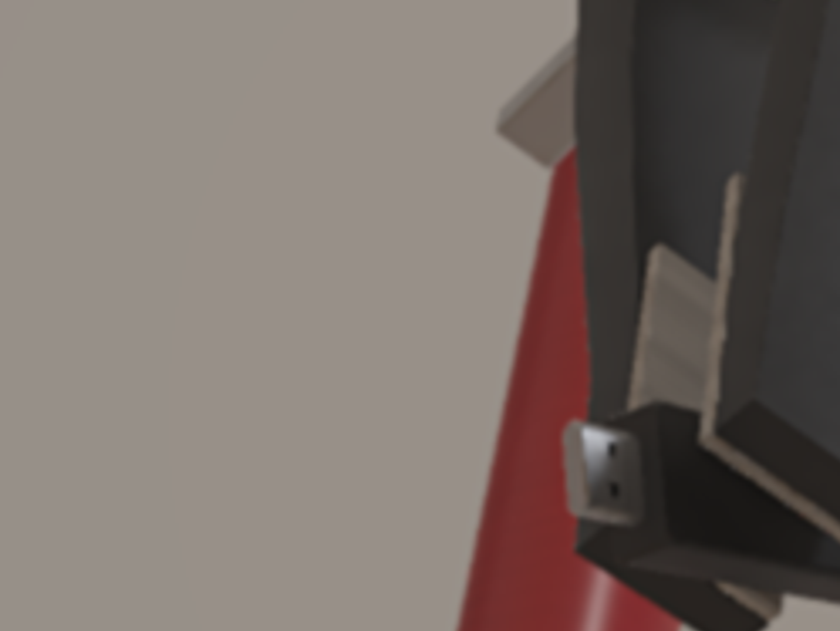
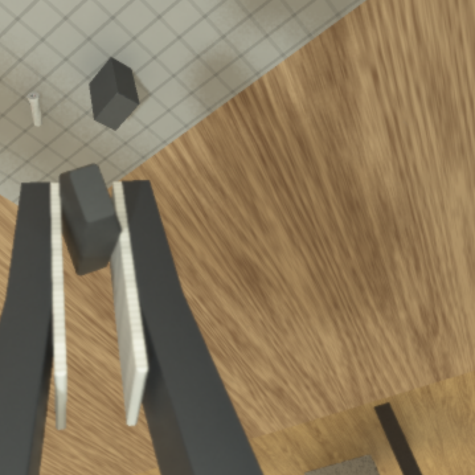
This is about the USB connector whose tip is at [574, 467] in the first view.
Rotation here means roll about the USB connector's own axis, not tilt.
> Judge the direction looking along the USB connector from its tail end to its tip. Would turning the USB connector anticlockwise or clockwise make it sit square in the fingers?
clockwise
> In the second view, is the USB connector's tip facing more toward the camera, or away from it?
away
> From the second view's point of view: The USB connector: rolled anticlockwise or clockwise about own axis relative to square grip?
anticlockwise
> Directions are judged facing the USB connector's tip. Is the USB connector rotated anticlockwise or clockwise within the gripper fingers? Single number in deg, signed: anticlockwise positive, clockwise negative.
-17
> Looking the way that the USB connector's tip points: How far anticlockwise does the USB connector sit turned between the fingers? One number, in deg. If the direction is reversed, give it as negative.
17
